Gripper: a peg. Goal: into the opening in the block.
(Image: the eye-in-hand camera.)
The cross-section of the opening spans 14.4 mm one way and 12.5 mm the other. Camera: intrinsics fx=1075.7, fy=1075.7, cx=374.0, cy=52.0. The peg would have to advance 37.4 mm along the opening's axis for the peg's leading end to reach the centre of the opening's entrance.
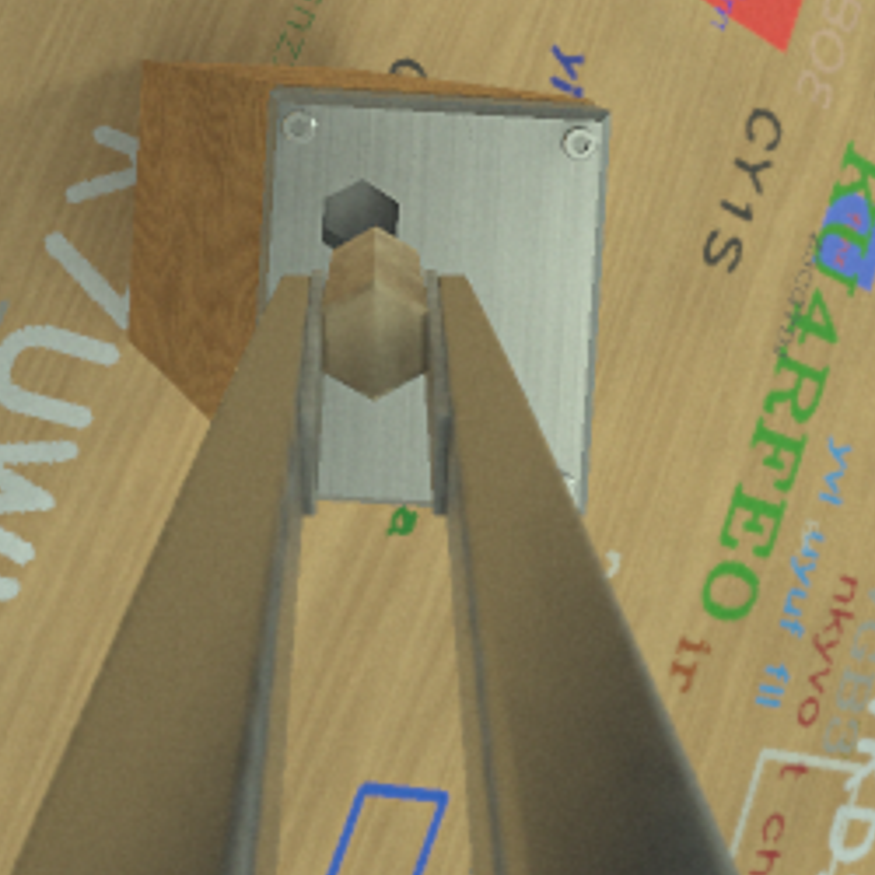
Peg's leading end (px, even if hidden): [375, 274]
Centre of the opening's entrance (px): [360, 222]
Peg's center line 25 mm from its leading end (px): [374, 329]
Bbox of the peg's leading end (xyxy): [337, 233, 413, 314]
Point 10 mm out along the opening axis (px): [359, 233]
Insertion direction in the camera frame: [0.00, -0.02, 1.00]
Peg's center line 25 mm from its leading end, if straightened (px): [375, 326]
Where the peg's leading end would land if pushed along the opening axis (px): [375, 223]
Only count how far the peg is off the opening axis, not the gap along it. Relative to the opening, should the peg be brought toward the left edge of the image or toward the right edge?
It should be brought toward the left edge.
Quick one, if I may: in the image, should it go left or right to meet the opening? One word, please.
left
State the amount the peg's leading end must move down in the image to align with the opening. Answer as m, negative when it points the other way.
-0.0001
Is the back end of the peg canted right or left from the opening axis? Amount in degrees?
0 degrees
